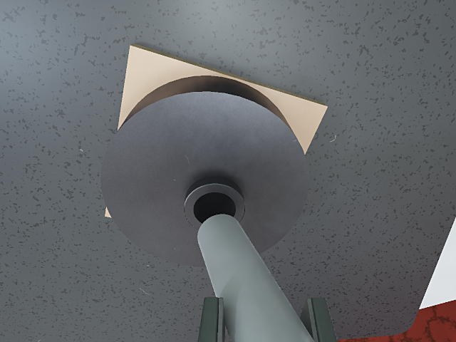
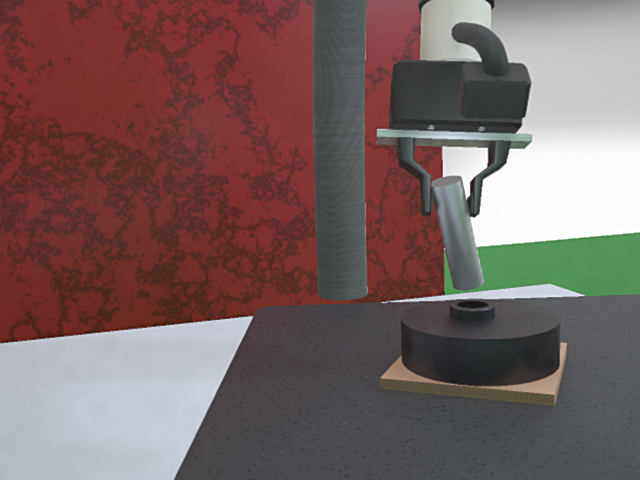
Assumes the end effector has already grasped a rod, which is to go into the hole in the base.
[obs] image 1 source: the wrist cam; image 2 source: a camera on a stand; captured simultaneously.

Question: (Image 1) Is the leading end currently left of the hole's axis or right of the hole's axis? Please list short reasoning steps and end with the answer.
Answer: Leading end at (219, 234), hole at (214, 210)
Gap along the axis ≈ 14.8 mm
Pushed straight in, it lands at (219, 216)
Its miss has a component of 4.2 px right
Scale that way ≈ 1.87 px/mm
Offset = 4.2 / 1.87 = 2.2 mm
Answer: Right
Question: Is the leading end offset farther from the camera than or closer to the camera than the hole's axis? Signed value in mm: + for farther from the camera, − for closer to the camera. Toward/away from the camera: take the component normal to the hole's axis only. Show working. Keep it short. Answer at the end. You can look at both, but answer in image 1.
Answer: Image 1: leading end at (219, 234), hole at (214, 210)
Image 2: leading end at (468, 283), hole at (472, 304)
Let g be the gap along the axis, d the offset away from image 1's camera, and s the offset to the right in image 1
s ≈ 2.2 mm
In image 1 it looks 12.3 mm out along the axis: 0.6 g + 0.8 d - 0.01 s = 12.3
In image 2 it looks 15.3 mm out along the axis: 0.97 g + 0.24 d - 0.03 s = 15.3
Solving: g = 14.8 mm, d = 4.3 mm
Answer: 4.3
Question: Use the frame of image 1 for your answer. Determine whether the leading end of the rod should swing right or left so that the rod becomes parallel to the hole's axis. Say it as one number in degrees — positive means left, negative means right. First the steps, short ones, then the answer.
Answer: Leading end at (219, 234)
50 mm back along its center line: (252, 303)
If it were straight, that would be at (223, 327)
The difference has a component of 29.0 px right
At about 2.8 px/mm, that's 29.0 / 2.8 = 10.4 mm
Its rear end leans asin(10.4 / 50) = 12° that way, so its leading end points left
Answer: -12
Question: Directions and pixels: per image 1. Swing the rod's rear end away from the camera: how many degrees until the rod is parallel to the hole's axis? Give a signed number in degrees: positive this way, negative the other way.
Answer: 12
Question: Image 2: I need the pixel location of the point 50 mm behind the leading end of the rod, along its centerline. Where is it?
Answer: (454, 220)
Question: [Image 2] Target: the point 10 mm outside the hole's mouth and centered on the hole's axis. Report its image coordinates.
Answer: (472, 291)
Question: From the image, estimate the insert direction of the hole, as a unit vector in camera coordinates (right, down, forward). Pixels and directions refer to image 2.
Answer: [0.04, 0.99, 0.15]
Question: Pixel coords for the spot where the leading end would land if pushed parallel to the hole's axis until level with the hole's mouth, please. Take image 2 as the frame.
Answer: (468, 303)
